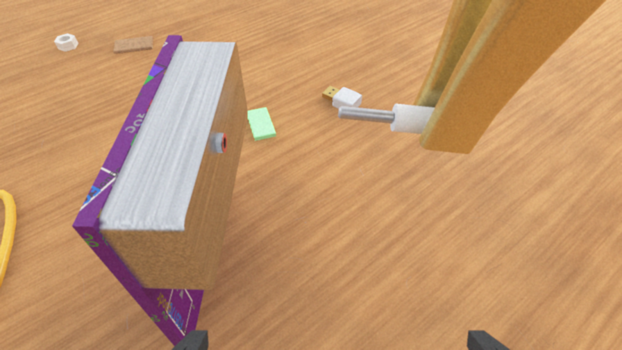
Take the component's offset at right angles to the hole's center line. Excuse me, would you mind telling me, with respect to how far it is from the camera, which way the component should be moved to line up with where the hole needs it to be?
Farther from the camera

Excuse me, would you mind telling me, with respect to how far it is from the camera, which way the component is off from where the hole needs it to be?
Too near the camera

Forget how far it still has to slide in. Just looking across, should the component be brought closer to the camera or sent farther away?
farther away

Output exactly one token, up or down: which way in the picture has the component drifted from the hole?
up

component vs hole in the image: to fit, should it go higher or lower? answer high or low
low

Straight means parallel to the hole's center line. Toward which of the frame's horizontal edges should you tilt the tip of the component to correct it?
Toward the bottom edge
